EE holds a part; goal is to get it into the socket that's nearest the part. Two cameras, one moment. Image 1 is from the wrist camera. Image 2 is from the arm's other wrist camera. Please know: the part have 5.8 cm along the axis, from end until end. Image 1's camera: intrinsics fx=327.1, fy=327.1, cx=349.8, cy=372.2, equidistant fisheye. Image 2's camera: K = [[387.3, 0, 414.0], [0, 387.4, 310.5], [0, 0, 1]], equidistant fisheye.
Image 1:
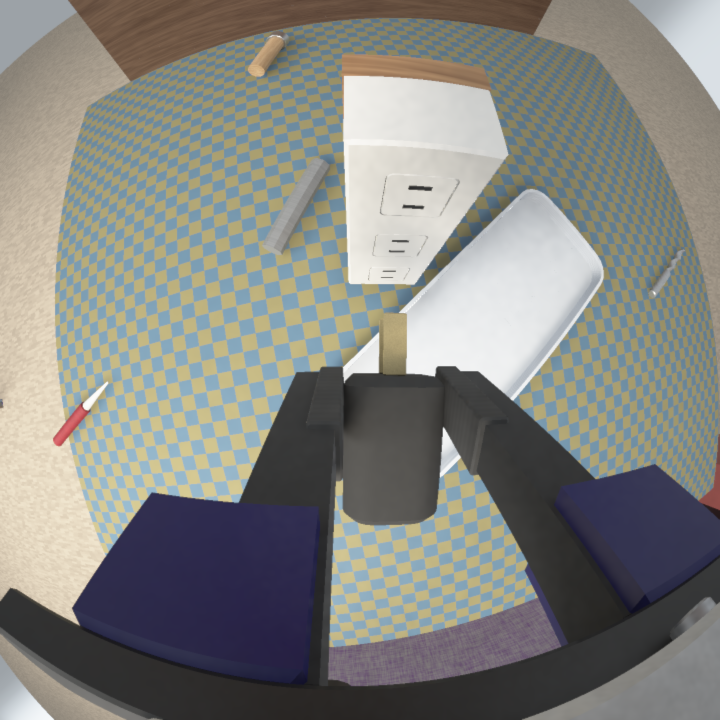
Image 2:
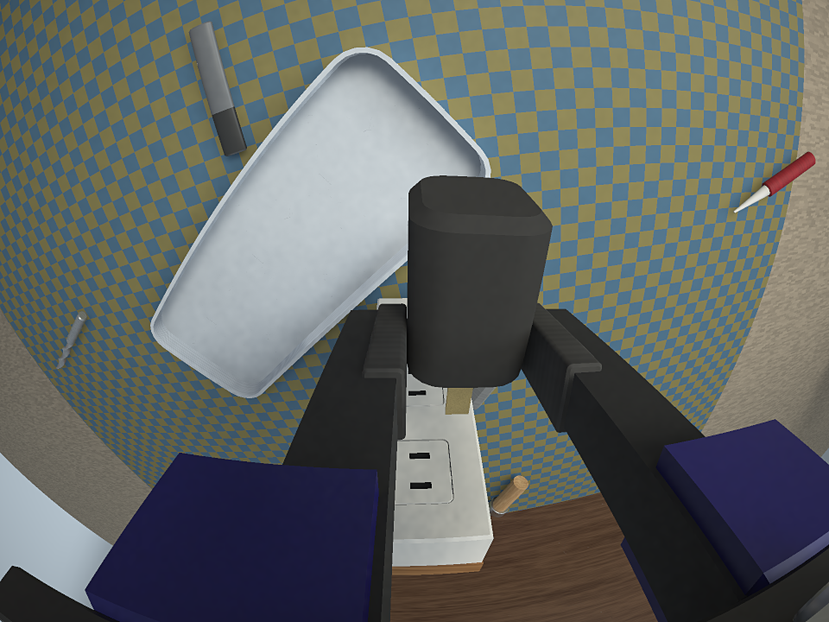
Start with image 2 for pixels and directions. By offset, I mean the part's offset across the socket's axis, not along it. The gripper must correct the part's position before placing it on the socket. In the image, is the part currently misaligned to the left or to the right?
To the right
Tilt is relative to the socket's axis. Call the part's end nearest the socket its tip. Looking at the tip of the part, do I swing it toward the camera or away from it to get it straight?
Away
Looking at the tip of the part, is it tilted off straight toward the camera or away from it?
Toward
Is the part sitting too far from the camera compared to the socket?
Yes
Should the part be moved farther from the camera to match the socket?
No
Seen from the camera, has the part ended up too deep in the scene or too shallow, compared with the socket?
Too deep
